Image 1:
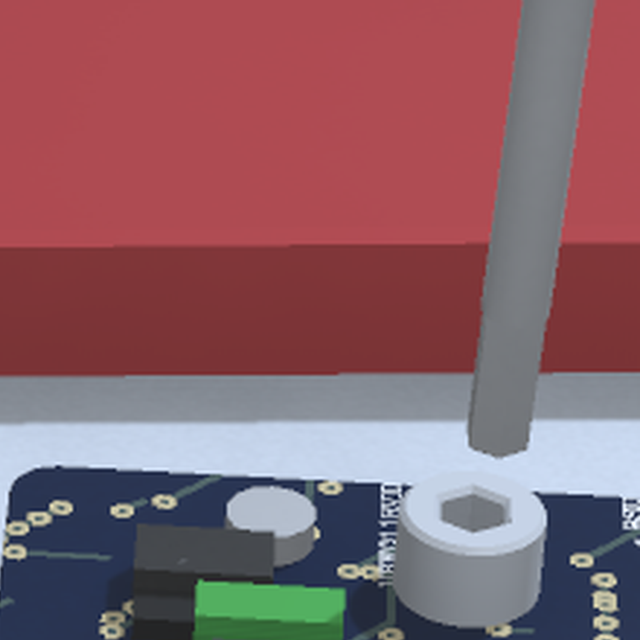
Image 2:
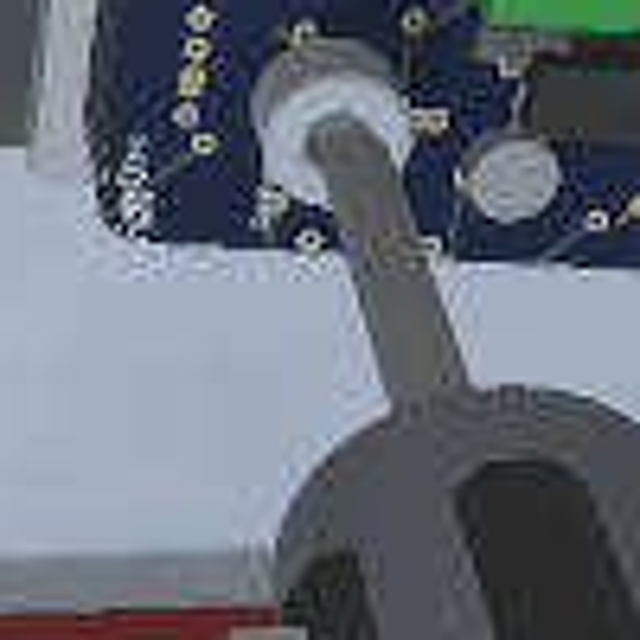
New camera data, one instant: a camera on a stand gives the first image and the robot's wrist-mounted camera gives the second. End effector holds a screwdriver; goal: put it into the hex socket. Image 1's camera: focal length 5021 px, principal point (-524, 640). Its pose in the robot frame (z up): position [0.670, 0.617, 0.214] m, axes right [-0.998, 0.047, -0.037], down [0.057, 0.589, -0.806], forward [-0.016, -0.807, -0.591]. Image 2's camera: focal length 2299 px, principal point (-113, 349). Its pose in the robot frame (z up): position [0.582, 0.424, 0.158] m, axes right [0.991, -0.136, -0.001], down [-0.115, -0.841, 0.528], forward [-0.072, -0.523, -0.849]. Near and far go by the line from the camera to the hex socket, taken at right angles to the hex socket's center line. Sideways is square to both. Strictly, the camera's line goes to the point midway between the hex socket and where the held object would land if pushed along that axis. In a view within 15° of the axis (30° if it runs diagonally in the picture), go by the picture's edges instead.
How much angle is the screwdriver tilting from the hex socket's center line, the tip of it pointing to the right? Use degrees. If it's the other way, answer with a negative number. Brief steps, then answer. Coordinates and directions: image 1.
Tip at (496, 442)
30 mm back along its center line: (555, 26)
If it were straight, that would be at (538, 22)
The difference has a component of 16.8 px to the right
At about 17.21 px/mm, that's 16.8 / 17.21 = 1.0 mm
Its rear end leans asin(1.0 / 30) = 2° that way, so its tip points to the left
So: -2
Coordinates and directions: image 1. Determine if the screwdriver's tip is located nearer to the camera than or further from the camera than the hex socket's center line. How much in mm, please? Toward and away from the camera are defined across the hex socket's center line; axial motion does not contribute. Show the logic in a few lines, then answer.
Image 1: tip at (496, 442), hex socket at (473, 508)
Image 2: tip at (353, 155), hex socket at (339, 144)
Let g be the gap along the axis, d the offset away from image 1's camera, and s the offset to the right in image 1
s ≈ 1.0 mm
In image 1 it looks 4.3 mm out along the axis: 0.82 g + 0.57 d = 4.3
In image 2 it looks 0.5 mm across the axis (right is positive): -0.51 d - 0.86 s = 0.5
Solving: g = 7.1 mm, d = -2.7 mm
So: nearer, 2.7 mm
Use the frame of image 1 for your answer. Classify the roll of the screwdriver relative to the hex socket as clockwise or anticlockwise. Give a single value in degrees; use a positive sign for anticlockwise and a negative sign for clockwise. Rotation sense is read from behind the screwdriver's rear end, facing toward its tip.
4
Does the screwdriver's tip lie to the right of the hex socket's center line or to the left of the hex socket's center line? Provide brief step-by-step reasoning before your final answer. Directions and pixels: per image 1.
Tip at (496, 442), hex socket at (473, 508)
Gap along the axis ≈ 7.1 mm
Pushed straight in, it lands at (487, 534)
Its miss has a component of 16.6 px to the right
Scale that way ≈ 15.94 px/mm
Offset = 16.6 / 15.94 = 1.0 mm
So: right
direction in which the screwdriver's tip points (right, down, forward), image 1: [0.01, 0.80, 0.60]
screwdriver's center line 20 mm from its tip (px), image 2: (407, 325)
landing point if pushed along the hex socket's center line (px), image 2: (333, 103)
